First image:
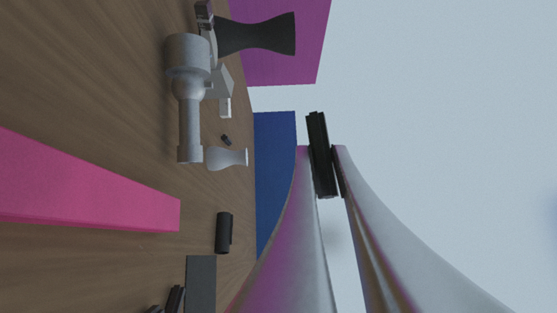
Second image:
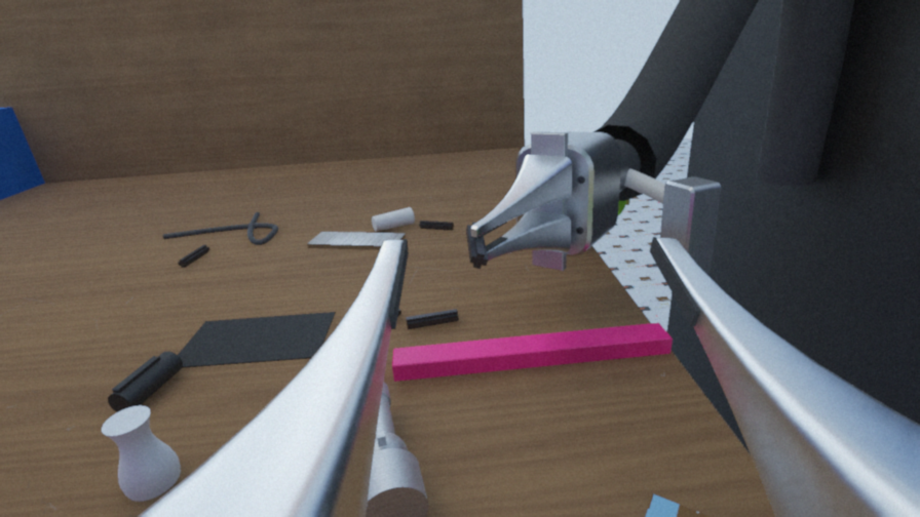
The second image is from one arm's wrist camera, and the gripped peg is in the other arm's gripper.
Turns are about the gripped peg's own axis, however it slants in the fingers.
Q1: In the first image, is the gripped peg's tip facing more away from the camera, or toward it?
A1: away

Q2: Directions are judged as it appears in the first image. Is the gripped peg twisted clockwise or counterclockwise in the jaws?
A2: counterclockwise

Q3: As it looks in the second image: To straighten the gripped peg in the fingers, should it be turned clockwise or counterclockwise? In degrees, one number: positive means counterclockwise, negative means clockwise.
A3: 18

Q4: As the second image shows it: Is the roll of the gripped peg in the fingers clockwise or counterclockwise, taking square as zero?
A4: clockwise

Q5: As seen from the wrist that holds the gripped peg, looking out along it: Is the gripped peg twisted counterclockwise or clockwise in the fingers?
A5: counterclockwise
